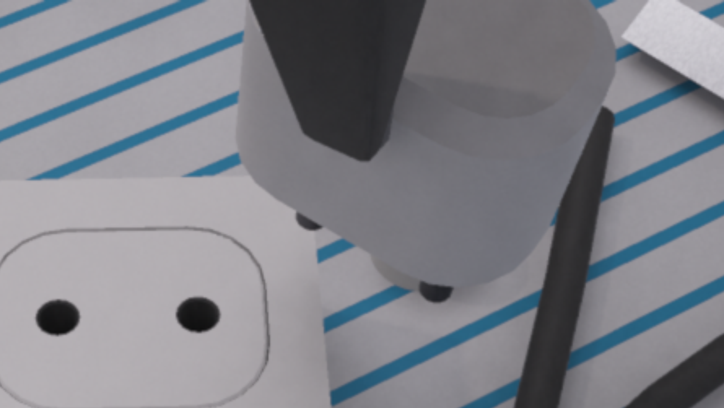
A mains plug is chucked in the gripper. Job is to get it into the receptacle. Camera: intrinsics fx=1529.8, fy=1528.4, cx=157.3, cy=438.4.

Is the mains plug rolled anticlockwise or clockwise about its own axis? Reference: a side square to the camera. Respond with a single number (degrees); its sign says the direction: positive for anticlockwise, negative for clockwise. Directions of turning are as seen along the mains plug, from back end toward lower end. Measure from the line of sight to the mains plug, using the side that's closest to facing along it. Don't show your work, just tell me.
-20.0
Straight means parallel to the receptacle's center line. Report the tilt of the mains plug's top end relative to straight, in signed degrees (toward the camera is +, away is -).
+6.1°
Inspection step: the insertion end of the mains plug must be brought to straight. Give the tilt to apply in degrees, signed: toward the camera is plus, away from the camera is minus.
6.1°
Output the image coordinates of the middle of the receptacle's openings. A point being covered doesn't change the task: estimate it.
(128, 316)
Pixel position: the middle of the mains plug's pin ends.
(372, 254)
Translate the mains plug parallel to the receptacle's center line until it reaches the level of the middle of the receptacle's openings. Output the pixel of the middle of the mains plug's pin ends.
(364, 296)
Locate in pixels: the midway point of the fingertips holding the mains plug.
(420, 58)
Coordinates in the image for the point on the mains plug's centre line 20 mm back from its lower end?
(394, 165)
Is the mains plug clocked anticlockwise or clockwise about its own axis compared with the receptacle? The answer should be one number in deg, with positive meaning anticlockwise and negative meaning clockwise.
-36.4
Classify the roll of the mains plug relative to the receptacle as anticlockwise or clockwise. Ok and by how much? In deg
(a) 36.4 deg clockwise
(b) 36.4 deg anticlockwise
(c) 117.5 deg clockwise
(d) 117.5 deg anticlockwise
a
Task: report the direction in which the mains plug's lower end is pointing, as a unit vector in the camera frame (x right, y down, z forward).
[0.00, 0.42, 0.91]
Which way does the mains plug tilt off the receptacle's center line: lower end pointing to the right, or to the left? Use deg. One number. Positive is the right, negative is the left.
-1.0
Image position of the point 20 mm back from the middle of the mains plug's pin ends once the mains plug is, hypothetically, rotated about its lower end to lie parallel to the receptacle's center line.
(391, 151)
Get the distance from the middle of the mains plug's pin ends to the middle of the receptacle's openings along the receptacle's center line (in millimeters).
9
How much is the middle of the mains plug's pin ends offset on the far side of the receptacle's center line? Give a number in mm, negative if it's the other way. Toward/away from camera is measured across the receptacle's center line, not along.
6
